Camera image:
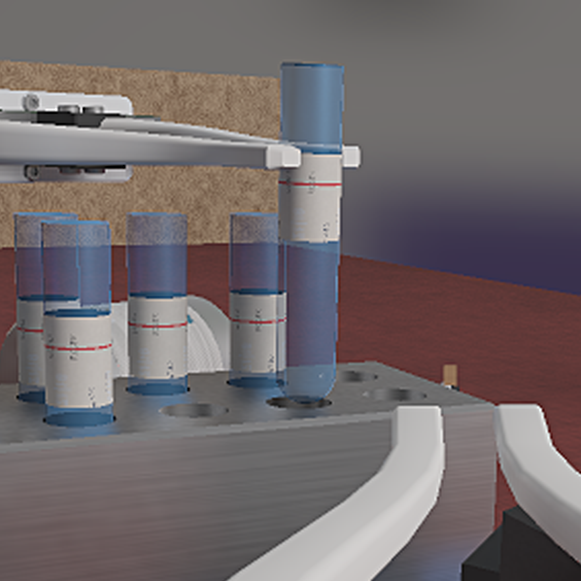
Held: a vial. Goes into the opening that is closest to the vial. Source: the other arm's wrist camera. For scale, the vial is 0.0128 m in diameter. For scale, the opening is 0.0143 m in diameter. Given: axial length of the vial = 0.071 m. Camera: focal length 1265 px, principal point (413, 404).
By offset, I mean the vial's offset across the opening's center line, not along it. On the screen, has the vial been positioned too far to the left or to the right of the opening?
It has been positioned too far to the right.
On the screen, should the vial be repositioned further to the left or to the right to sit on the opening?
It should be repositioned further to the left.
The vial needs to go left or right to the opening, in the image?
Left
